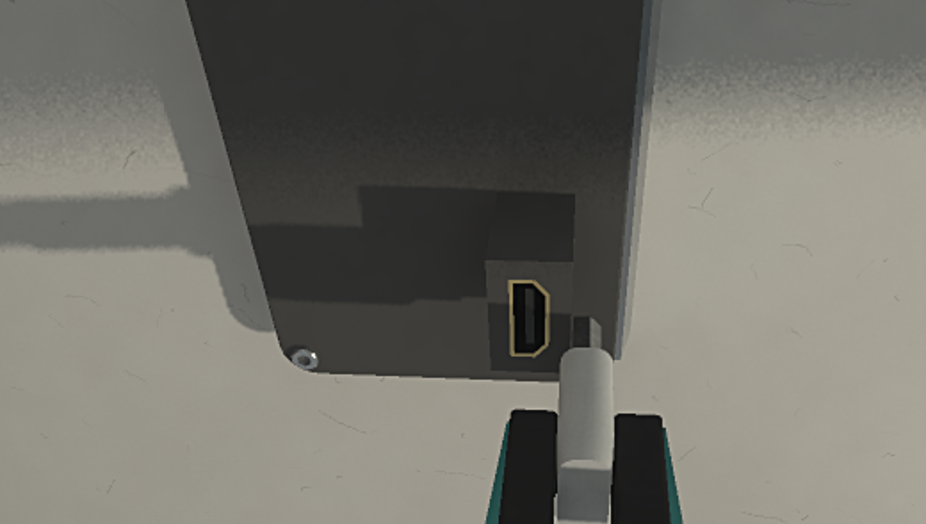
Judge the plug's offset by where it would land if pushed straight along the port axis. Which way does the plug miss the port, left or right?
right
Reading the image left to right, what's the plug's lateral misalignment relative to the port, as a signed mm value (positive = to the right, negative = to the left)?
+9.5 mm
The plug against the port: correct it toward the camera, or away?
toward the camera
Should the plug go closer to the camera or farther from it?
Closer
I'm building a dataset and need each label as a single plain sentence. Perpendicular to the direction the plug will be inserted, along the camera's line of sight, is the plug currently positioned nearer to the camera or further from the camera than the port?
It is positioned further from the camera.
